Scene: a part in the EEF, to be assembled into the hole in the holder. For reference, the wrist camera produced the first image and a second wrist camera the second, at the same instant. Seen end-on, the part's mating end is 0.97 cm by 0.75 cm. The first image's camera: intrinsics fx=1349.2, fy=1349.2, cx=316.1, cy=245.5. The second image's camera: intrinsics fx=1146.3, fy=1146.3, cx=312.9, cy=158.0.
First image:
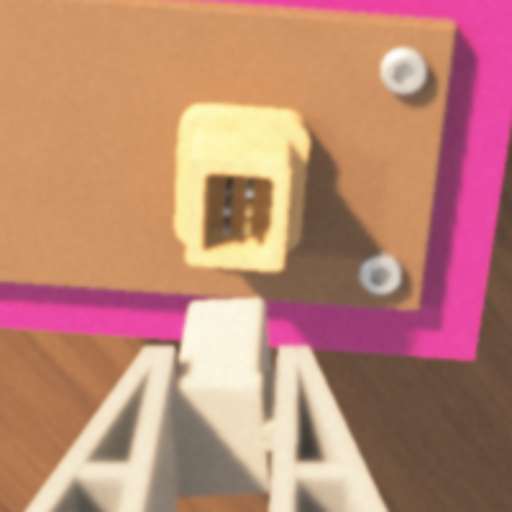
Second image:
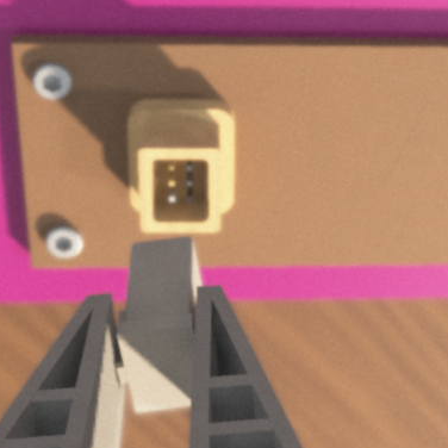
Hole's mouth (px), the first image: (237, 215)
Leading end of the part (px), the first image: (231, 342)
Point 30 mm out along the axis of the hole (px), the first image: (220, 351)
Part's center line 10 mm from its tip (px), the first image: (225, 393)
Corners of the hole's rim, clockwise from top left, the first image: (203, 171), (275, 177), (269, 258), (200, 253)
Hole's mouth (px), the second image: (180, 191)
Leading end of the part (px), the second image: (168, 270)
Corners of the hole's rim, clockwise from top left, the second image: (150, 158), (209, 158), (209, 222), (152, 222)
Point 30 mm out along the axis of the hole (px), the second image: (174, 317)
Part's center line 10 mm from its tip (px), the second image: (165, 322)
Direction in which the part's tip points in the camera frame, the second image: [-0.08, -0.51, 0.86]
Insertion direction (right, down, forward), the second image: [-0.08, -0.47, 0.88]
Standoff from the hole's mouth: 23.8 mm
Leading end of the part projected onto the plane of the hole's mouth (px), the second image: (173, 175)
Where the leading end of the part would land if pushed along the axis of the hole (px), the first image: (243, 236)
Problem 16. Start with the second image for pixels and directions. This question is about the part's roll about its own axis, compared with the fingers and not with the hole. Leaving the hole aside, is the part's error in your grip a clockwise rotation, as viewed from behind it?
No
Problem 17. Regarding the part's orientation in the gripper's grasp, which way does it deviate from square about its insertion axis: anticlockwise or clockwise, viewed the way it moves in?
Anticlockwise
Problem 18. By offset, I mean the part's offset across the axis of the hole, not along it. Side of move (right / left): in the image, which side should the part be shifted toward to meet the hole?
Right
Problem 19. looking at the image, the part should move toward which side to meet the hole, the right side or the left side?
the right side
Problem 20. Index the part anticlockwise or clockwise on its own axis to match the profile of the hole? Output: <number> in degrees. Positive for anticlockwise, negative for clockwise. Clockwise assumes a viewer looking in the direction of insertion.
-8
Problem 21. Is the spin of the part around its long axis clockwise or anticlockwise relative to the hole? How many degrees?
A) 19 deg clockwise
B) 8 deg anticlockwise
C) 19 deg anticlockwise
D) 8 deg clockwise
B
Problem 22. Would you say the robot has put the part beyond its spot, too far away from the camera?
No
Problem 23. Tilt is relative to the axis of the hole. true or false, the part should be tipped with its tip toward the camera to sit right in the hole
false
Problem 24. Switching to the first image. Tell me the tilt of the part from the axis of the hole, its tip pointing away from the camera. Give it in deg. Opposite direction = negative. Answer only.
2
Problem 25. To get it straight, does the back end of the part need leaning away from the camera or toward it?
Away from the camera
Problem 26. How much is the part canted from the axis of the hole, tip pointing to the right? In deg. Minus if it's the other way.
0
